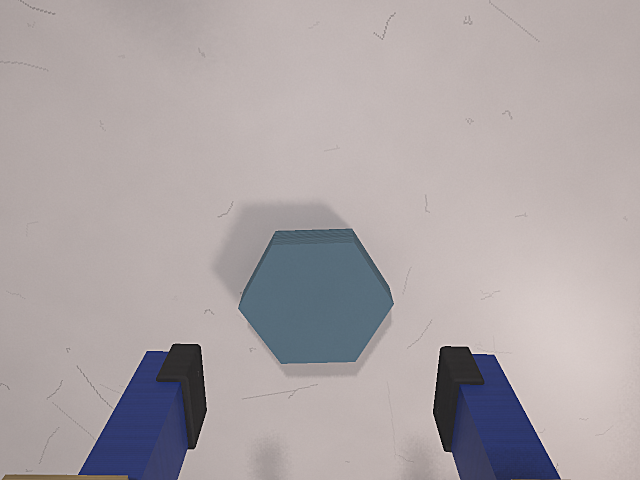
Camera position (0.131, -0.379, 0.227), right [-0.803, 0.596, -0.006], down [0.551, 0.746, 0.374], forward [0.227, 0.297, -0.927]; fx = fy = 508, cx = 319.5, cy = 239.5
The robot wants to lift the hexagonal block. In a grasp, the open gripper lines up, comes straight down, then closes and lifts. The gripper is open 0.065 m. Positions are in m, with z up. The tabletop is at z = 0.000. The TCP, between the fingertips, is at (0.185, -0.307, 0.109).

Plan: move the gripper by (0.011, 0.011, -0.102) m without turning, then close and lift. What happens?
A finger hits the hexagonal block on the way in.

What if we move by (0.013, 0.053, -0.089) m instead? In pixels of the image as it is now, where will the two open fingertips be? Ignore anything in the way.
(297, 348) and (433, 350)

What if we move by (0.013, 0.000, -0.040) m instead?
(202, 326) and (383, 328)

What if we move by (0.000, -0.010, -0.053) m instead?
(217, 271) and (392, 272)

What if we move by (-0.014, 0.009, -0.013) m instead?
(266, 348) and (481, 350)
